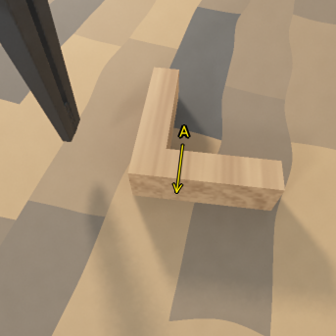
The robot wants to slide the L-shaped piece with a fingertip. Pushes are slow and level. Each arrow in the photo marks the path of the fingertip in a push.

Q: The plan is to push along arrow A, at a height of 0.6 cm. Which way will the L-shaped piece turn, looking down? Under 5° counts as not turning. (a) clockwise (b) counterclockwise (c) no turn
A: c
